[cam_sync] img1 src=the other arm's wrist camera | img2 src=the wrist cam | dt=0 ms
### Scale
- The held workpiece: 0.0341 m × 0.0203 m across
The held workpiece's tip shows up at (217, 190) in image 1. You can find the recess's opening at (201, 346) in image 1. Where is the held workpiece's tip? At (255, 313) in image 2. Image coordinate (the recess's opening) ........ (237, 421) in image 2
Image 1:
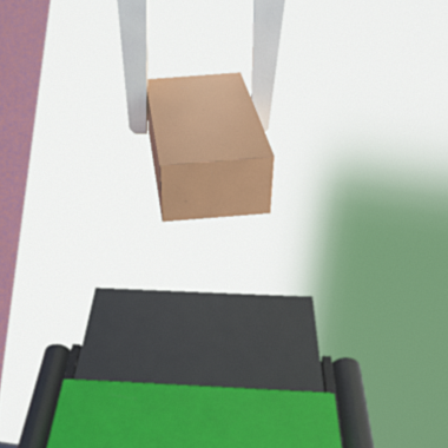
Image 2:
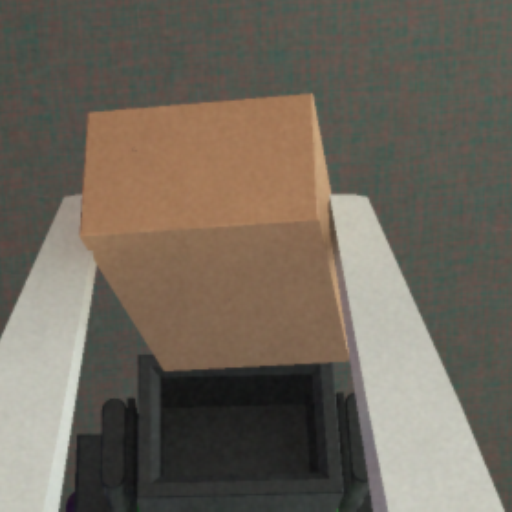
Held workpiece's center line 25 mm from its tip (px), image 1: (206, 149)
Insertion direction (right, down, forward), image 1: [-0.09, 0.63, -0.77]
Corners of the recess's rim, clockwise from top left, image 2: (159, 374), (312, 371), (319, 470), (159, 474)
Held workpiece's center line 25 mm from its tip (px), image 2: (235, 260)
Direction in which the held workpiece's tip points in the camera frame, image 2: [0.16, 0.54, 0.83]
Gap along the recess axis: 68.5 mm
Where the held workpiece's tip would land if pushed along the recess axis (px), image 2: (247, 418)
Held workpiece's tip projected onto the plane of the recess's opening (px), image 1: (210, 348)

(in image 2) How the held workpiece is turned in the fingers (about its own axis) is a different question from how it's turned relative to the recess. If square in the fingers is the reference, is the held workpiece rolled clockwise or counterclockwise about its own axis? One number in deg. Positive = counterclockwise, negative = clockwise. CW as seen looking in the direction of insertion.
0.0

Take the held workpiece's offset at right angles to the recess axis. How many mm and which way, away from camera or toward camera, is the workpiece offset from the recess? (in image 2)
0.9 mm away from the camera.

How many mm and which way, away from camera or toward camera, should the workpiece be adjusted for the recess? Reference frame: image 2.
0.9 mm toward the camera.

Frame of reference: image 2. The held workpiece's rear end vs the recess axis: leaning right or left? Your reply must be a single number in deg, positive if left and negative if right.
9.3

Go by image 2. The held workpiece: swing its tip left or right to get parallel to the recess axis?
Left

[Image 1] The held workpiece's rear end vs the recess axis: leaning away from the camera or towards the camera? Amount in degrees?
0.3° away

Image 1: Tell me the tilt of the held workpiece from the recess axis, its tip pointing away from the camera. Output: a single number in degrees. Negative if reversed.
-0.3

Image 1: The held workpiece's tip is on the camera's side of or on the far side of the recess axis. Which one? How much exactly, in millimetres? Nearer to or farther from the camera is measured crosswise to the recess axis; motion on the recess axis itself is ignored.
0.7 mm to the far side
